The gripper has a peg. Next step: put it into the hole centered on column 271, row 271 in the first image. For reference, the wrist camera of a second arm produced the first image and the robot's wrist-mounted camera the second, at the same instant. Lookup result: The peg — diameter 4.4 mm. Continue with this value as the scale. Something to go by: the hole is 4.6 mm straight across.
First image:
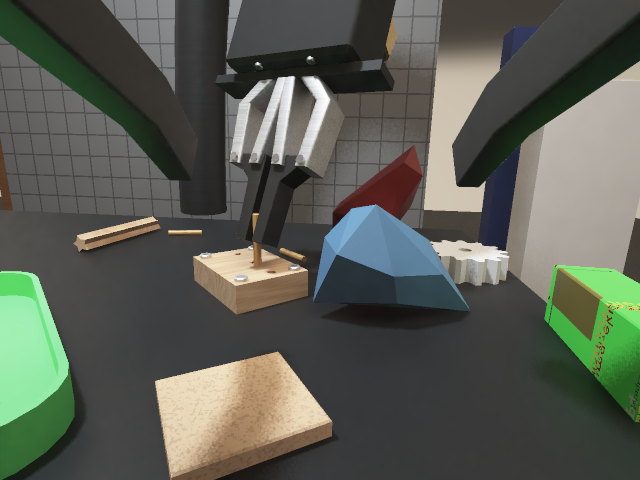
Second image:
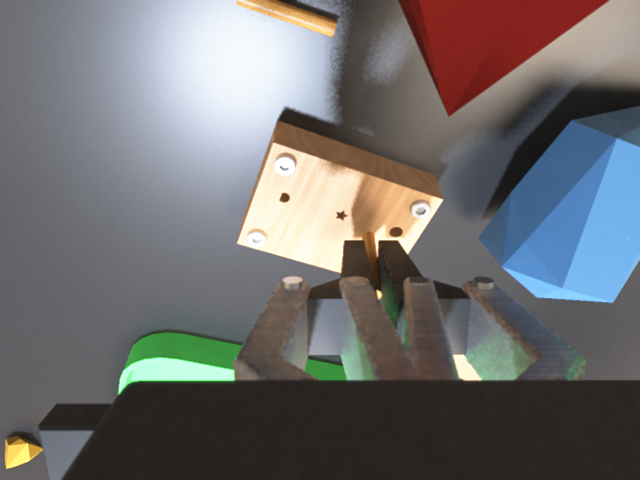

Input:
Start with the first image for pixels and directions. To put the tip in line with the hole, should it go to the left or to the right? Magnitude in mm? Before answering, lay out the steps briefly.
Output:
Tip at [257, 264], hole at [271, 271]
Gap along the axis ≈ 2.4 mm
Pushed straight in, it lands at [257, 268]
Its miss has a component of 13.7 px to the left
Scale that way ≈ 1.89 px/mm
Offset = 13.7 / 1.89 = 7.2 mm
Final answer: 7.2 mm right
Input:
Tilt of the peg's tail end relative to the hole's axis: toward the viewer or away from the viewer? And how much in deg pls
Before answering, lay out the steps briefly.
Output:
If it were straight, the peg would be seen about 72° from end-on
It's seen about 72° from end-on
Its tail end leans 72 - 72 = 0°
Final answer: 0°
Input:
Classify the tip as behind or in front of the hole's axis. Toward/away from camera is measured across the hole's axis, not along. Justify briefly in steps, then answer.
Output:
The first image: tip at [257, 264], hole at [271, 271]
The second image: tip at [368, 236], hole at [395, 232]
Let g be the gap along the axis, d the offset away from the first image's camera, and s the offset to the right in the first image
s ≈ -7.3 mm
In the first image it looks 4.2 mm out along the axis: 0.95 g + 0.32 d + 0.01 s = 4.2
In the second image it looks -0.2 mm out along the axis: 0.64 g - 0.69 d - 0.35 s = -0.2
Solving: g = 2.4 mm, d = 6.2 mm
Final answer: behind
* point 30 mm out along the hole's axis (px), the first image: [271, 216]
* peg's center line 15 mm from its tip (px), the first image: [257, 237]
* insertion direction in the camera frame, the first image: [-0.02, 0.97, 0.24]
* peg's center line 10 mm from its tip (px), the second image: [370, 256]
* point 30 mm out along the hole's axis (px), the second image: [406, 295]
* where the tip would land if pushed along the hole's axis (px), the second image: [368, 232]
